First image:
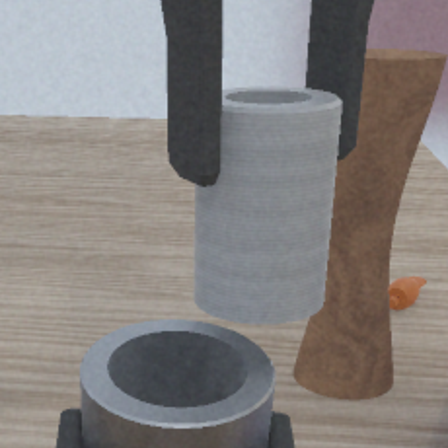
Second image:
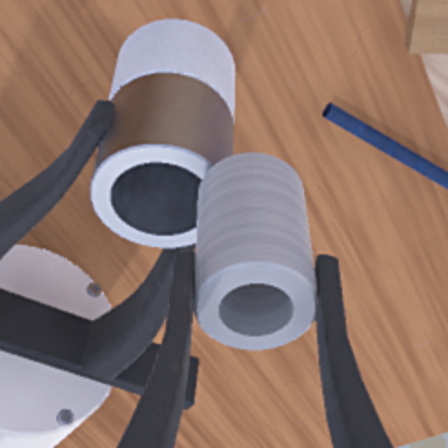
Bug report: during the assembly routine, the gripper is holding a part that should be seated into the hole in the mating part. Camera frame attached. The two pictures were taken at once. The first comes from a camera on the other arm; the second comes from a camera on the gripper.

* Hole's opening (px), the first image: (177, 366)
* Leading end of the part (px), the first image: (258, 298)
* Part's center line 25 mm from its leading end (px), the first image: (266, 131)
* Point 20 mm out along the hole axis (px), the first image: (183, 236)
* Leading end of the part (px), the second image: (251, 196)
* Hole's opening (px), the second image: (160, 200)
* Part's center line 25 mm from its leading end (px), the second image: (255, 290)
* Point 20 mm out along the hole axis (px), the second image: (151, 278)
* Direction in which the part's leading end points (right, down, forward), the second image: [0.00, -0.65, 0.76]
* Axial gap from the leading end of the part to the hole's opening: 4 mm
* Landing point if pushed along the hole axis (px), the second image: (251, 182)
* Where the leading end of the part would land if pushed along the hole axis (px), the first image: (255, 321)
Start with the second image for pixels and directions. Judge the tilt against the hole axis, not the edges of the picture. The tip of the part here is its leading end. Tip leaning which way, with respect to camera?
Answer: Away from the camera.
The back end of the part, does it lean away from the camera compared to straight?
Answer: No
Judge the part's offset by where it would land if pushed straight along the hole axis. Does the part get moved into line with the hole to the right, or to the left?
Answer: left
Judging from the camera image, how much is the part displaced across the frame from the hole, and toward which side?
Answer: 17 mm toward the right
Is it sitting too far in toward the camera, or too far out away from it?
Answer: Too far in toward the camera
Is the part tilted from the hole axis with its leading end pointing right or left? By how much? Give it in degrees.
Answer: Left, 1 degree
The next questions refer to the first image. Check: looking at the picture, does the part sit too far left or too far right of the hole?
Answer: Too far right
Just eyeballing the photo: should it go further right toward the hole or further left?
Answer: It should go further left.
